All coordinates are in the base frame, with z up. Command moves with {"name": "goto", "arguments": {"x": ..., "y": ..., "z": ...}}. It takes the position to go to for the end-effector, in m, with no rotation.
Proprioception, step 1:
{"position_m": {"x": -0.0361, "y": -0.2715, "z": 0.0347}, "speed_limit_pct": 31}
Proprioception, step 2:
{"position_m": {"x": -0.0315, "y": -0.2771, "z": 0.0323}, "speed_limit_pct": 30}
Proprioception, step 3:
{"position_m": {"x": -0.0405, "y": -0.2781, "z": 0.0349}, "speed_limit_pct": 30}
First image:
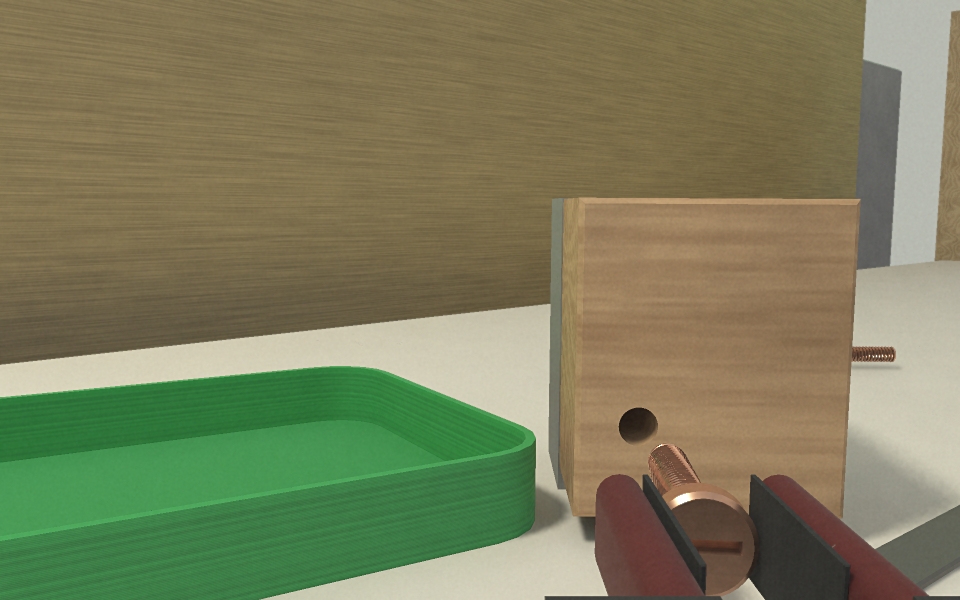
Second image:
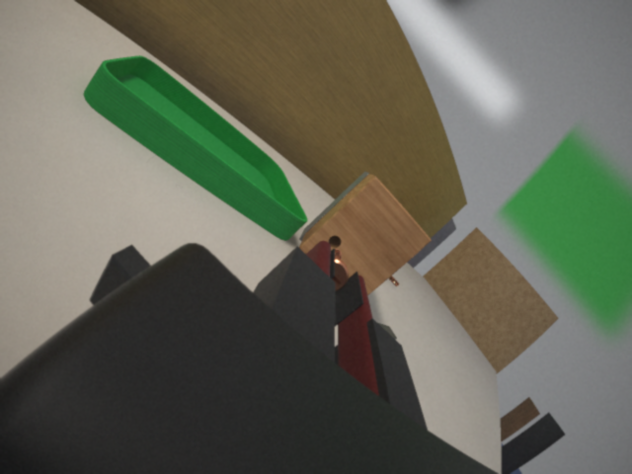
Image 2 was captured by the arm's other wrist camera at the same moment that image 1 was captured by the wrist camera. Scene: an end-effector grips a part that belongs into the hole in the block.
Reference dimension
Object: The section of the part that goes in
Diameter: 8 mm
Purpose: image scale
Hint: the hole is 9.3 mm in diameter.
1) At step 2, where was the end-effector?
{"x": -0.0315, "y": -0.2771, "z": 0.0323}

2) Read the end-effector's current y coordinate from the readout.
-0.2781
